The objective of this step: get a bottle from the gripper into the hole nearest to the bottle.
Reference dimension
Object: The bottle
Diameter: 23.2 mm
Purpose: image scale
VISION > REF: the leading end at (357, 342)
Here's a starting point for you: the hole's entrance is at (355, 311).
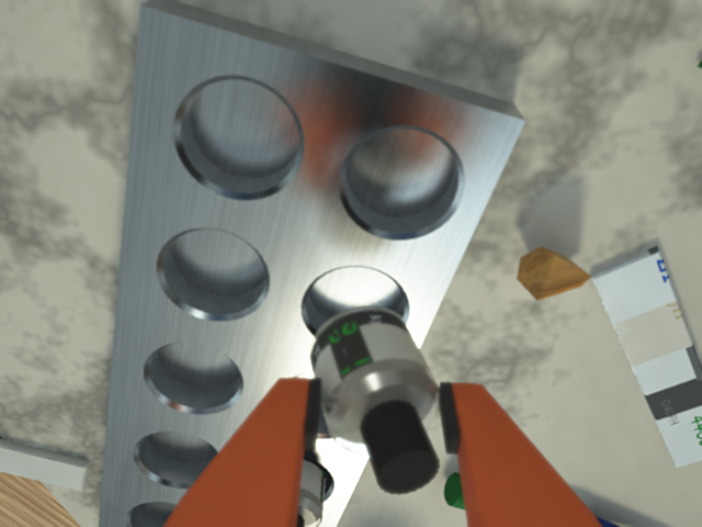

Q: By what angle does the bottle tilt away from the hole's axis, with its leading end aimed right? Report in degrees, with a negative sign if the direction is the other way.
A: -15
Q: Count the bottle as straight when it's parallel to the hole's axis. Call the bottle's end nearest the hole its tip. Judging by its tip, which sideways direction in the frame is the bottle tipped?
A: Left
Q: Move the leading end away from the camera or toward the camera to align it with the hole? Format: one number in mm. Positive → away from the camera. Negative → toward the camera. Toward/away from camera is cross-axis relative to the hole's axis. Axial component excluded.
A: 11.7
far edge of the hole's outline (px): (354, 349)
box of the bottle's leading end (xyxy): [316, 307, 398, 374]
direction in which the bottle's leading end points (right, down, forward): [-0.24, -0.52, 0.82]
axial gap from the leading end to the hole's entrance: 26.3 mm
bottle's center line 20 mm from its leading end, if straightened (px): (356, 408)
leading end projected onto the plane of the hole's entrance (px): (358, 276)
